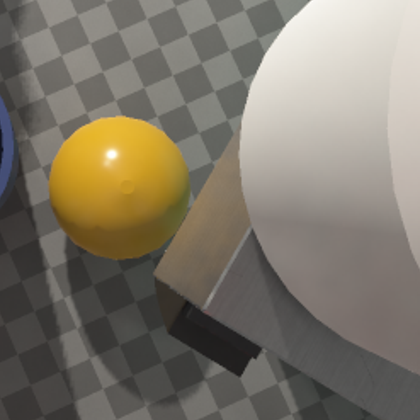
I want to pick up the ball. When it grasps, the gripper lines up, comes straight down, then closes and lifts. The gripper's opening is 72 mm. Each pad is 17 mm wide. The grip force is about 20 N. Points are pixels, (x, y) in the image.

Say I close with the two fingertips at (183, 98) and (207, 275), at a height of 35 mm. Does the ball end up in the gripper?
No
